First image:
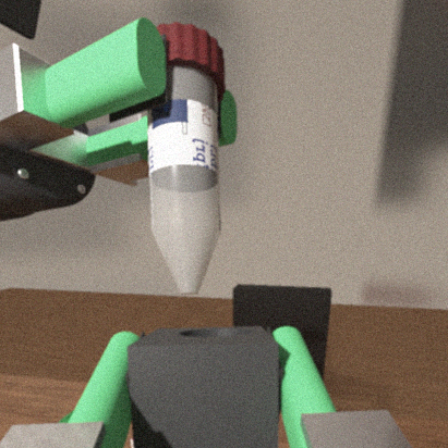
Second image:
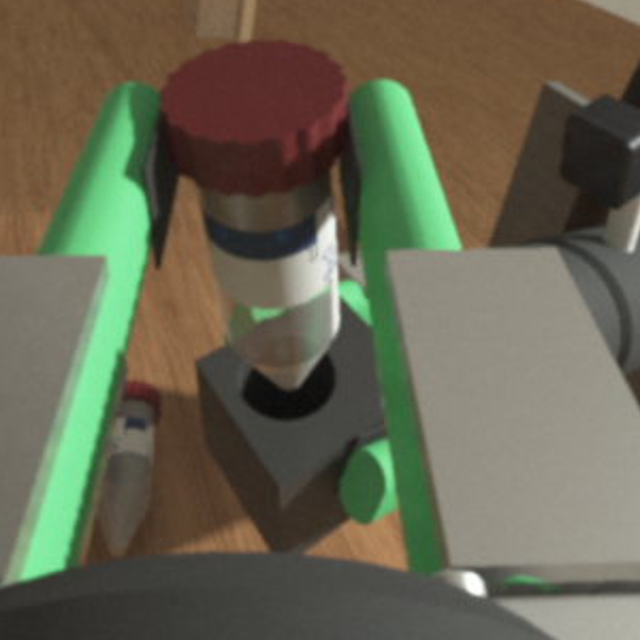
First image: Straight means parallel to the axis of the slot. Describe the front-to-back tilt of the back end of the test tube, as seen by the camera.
Leaning away from the camera
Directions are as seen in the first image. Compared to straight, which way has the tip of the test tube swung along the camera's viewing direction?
Toward the camera
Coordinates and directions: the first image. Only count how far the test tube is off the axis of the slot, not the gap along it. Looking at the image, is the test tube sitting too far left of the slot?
Yes
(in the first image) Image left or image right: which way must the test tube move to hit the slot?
Image right
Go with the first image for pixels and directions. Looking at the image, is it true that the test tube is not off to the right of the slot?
Yes
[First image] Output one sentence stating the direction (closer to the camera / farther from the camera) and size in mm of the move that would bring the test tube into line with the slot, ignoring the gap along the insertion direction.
Move it 7.1 mm closer to the camera.
